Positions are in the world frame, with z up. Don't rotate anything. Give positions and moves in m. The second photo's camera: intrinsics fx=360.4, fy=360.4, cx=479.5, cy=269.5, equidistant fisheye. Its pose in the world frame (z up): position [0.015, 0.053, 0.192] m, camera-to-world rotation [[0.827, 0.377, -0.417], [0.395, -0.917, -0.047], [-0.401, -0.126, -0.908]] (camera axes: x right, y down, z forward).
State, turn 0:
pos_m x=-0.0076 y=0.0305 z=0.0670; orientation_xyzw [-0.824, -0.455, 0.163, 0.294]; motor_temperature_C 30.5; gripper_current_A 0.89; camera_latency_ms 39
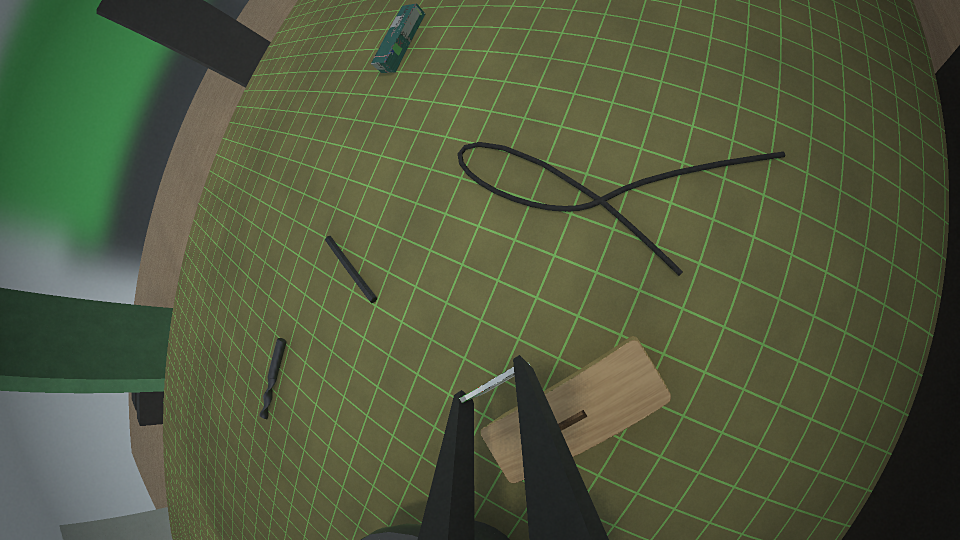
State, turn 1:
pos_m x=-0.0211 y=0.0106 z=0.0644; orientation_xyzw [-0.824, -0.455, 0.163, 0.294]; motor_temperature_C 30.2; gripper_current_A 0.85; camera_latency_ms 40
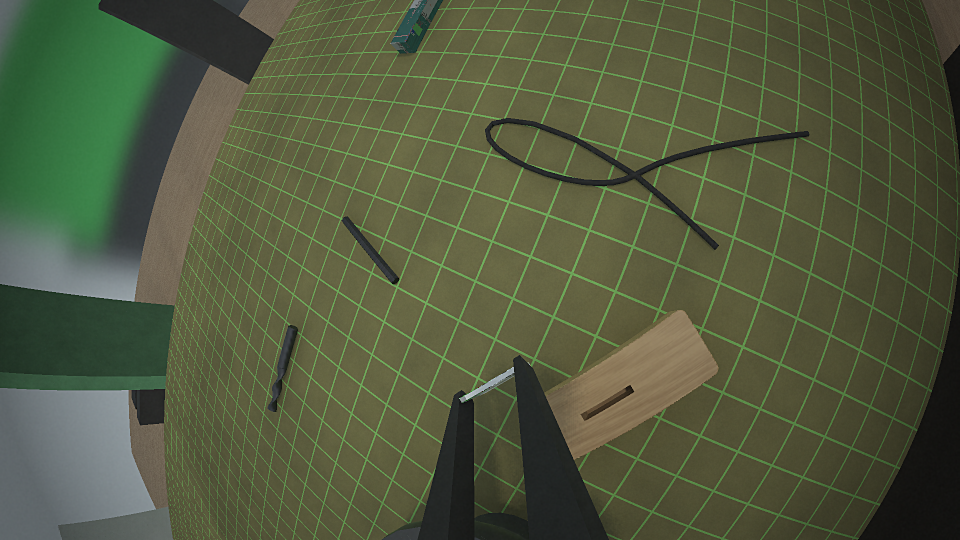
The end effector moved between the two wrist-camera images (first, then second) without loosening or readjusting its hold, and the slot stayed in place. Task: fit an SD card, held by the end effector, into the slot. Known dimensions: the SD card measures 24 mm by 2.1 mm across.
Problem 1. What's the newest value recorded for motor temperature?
30.2 C
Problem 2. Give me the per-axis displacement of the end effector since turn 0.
x=-0.0135 y=-0.0199 z=-0.0026
